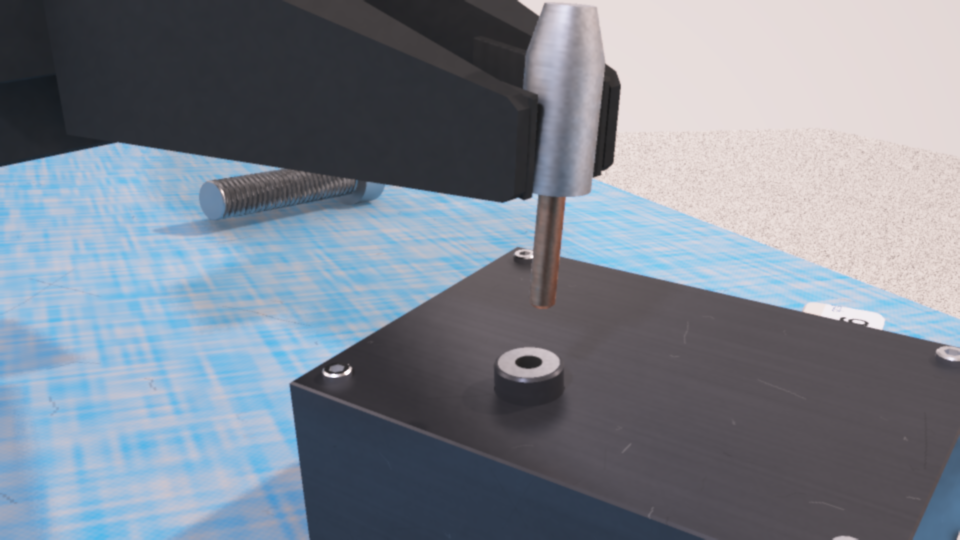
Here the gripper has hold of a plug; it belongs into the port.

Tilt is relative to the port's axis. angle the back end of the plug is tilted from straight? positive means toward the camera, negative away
-5°

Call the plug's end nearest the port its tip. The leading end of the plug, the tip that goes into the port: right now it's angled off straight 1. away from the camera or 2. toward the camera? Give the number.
2

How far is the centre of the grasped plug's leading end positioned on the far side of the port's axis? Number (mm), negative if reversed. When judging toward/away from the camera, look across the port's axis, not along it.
-2.2

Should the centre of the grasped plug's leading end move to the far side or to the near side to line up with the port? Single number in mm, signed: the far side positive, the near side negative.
2.2

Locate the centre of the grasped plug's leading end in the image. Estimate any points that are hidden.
(541, 305)

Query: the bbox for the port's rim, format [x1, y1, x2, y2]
[514, 355, 542, 369]

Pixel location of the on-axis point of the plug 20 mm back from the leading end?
(554, 173)

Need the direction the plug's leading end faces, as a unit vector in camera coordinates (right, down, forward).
[-0.07, 0.95, 0.32]

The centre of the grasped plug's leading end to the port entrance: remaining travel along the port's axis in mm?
10.8 mm

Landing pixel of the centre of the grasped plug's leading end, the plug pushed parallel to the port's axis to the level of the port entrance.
(542, 369)

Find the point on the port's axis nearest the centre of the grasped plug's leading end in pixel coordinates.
(527, 299)
